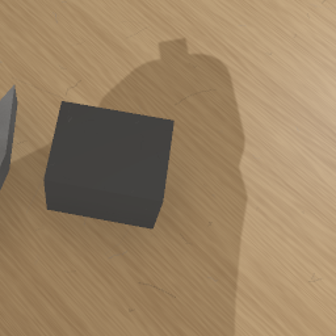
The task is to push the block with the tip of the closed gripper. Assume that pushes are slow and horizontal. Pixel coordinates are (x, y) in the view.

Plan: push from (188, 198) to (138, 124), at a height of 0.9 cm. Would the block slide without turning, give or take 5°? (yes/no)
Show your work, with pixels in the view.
In the view, it goes mostly up.
The center of mass is at (108, 166). Projected to the push's height, it's at (106, 177).
The push's line passes right of the center of mass.
Pushing up, right of the center of mass, turns it counterclockwise.
Answer: no
